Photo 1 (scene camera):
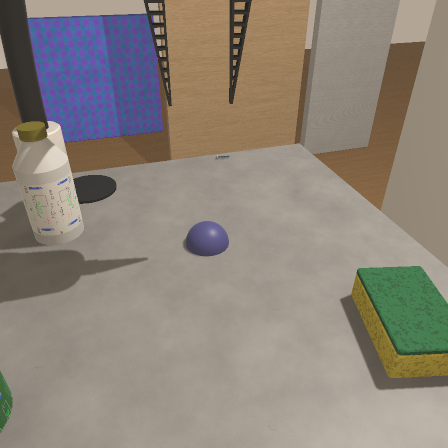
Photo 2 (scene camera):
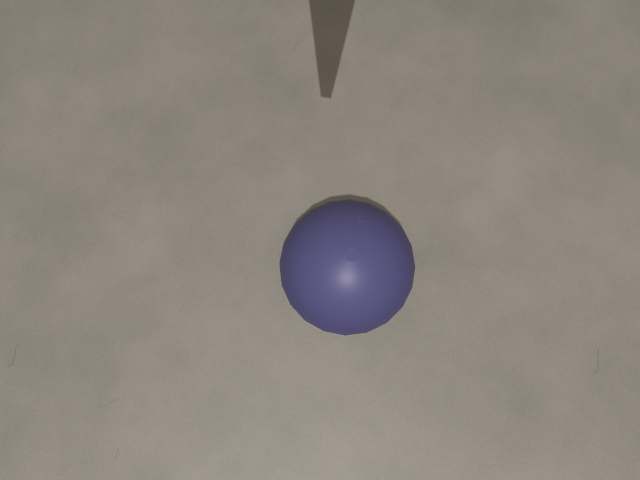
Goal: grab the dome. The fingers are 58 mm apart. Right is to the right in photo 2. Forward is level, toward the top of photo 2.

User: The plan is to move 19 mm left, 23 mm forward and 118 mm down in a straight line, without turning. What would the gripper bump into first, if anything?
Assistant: Nothing
